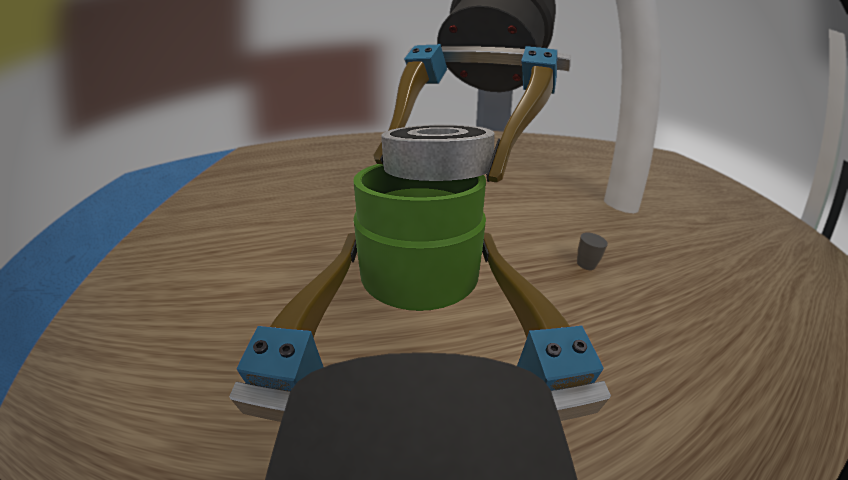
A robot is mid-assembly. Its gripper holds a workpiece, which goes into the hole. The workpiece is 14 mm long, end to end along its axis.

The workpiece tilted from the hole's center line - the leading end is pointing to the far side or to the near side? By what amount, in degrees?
near side, 1°
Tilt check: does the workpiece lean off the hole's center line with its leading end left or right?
right
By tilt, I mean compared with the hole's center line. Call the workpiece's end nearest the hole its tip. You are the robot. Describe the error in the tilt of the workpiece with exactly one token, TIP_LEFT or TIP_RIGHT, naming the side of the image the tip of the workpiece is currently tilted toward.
TIP_RIGHT
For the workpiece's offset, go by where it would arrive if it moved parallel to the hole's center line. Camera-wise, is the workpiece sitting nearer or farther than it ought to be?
farther
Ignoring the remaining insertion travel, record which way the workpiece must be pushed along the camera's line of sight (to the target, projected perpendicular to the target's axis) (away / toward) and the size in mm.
Toward, 7.2 mm
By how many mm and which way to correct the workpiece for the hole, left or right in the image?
7.7 mm left
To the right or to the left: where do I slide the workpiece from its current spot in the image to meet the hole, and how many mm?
To the left, 7.7 mm
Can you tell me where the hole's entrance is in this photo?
(419, 175)
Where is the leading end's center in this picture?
(438, 164)
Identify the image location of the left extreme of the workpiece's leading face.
(384, 166)
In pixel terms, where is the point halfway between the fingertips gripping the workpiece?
(431, 169)
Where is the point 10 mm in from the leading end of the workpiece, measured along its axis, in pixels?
(438, 141)
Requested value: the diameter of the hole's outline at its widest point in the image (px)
117 px
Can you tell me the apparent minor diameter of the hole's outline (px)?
36 px
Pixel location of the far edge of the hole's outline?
(421, 160)
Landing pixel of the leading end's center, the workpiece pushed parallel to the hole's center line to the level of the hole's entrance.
(438, 170)
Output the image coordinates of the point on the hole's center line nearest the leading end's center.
(419, 169)
